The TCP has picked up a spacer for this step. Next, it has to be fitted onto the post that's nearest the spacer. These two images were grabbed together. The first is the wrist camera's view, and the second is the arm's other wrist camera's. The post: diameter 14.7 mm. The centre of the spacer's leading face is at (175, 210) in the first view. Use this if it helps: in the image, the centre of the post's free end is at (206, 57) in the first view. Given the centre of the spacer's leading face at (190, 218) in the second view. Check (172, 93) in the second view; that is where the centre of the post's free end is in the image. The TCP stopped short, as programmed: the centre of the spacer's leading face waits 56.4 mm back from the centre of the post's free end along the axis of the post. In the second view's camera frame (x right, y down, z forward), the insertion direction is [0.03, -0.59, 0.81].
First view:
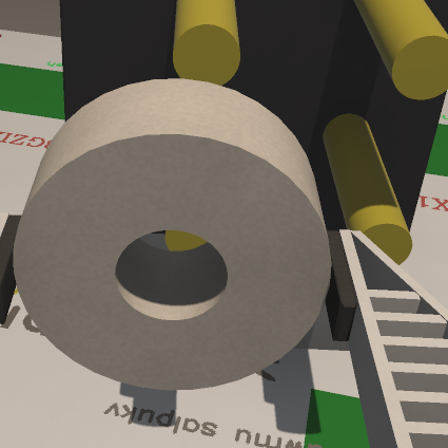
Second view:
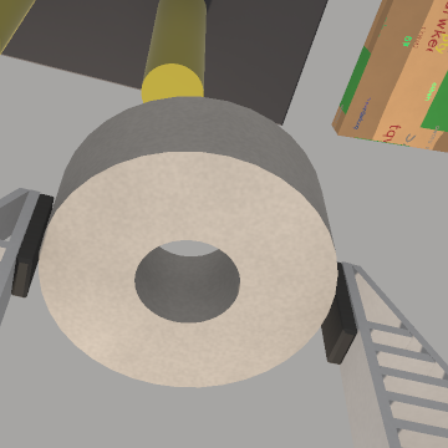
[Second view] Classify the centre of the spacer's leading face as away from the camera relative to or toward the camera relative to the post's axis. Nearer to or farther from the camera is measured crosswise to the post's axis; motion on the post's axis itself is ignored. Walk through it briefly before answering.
The second view: leading end at (190, 218), post at (172, 93)
The first view: leading end at (175, 210), post at (206, 57)
Let g be the gap along the axis, d the offset away from the second view's camera, and s the offset to the right in the second view
s ≈ 5.6 mm
In the second view it looks 20.3 mm out along the axis: 0.4 g + 0.92 d - 0.04 s = 20.3
In the first view it looks 23.7 mm out along the axis: 0.37 g - 0.92 d + 0.08 s = 23.7
Solving: g = 56.9 mm, d = -2.4 mm
Final answer: Toward
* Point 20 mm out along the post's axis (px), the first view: (206, 96)
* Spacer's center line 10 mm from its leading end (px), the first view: (173, 245)
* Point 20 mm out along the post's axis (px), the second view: (167, 132)
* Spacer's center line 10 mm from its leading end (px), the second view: (188, 253)
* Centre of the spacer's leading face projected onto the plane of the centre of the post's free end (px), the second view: (197, 86)
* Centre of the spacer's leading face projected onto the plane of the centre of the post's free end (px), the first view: (182, 70)
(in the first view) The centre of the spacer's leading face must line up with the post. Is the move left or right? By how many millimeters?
5.2 mm right
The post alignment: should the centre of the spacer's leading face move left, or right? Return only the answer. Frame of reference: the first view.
Right
